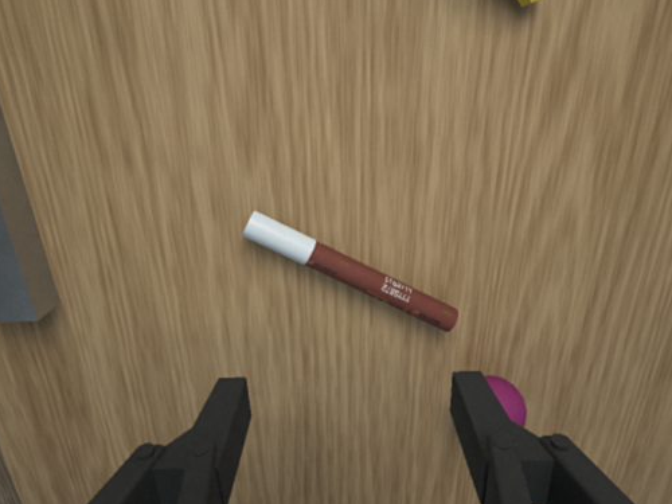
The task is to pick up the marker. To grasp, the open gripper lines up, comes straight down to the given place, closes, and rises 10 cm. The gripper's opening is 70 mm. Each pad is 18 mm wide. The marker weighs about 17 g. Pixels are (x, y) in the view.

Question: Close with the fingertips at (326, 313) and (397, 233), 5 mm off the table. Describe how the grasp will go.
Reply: It's held firmly, and lifts cleanly.
